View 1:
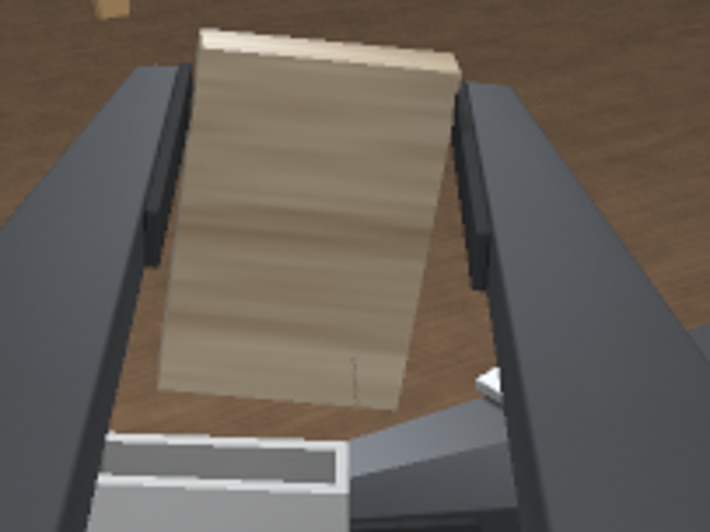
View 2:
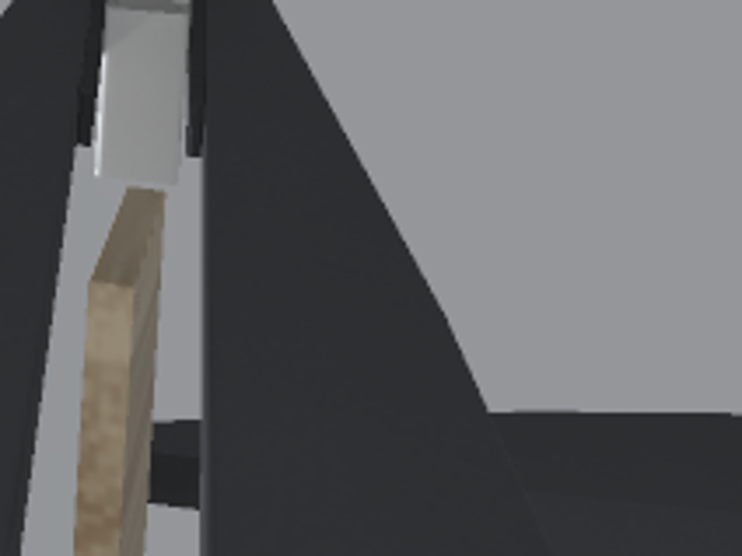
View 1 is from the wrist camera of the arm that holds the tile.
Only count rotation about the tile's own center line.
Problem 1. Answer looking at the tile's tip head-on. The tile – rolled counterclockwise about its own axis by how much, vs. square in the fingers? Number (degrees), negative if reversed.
-6
